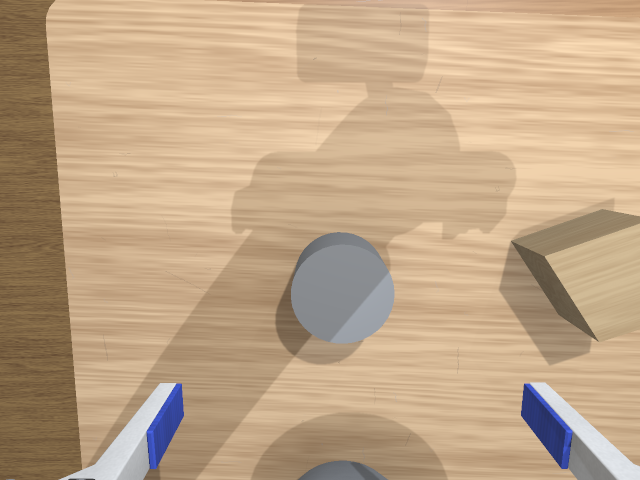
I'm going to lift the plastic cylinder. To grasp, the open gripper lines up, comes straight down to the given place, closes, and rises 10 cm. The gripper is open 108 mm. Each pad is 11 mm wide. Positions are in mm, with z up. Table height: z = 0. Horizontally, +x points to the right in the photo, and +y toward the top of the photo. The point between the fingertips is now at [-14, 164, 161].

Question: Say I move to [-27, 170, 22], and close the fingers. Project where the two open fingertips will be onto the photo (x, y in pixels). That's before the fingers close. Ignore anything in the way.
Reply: [232, 268] and [402, 267]

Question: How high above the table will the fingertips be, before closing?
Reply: 22 mm

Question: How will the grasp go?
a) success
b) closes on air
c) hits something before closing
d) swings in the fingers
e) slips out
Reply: a
